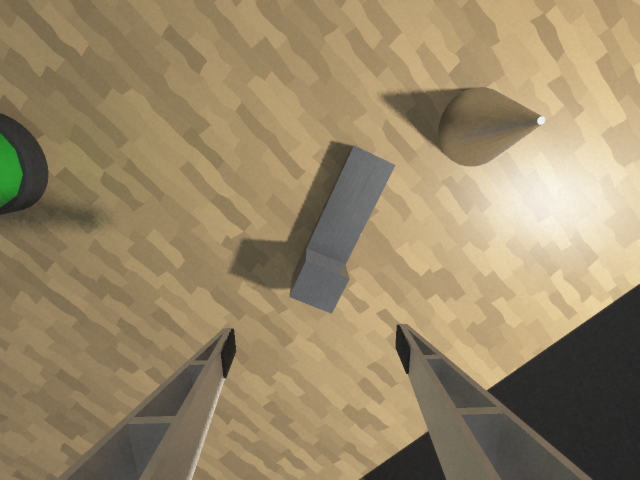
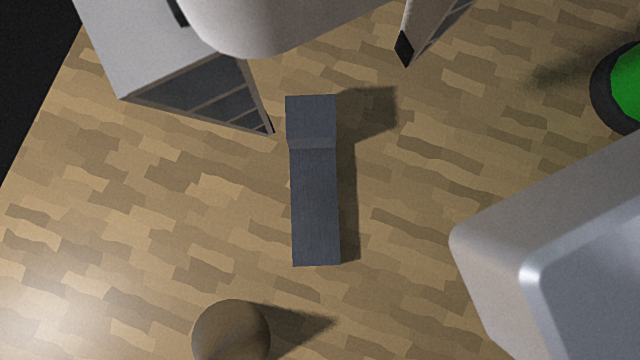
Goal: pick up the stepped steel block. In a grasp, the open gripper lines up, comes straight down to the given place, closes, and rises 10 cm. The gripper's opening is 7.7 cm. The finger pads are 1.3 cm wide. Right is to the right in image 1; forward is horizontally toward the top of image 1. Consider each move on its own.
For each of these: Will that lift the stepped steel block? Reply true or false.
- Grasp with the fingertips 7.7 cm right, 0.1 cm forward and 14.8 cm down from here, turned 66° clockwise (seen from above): false
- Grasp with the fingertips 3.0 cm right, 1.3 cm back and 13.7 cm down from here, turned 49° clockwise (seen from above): false
